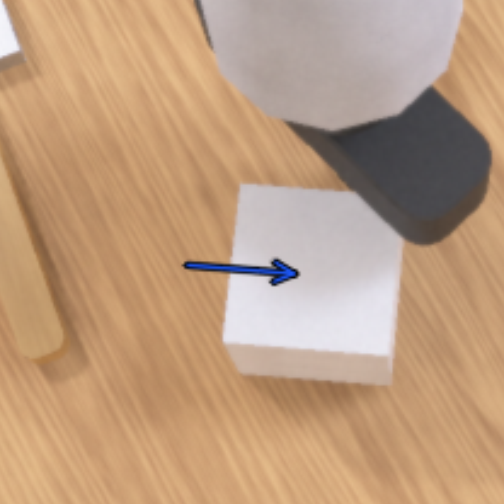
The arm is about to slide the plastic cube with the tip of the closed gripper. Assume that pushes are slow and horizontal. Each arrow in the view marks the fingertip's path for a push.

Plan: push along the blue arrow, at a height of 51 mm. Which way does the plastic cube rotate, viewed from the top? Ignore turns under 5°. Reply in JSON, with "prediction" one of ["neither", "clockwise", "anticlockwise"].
{"prediction": "neither"}
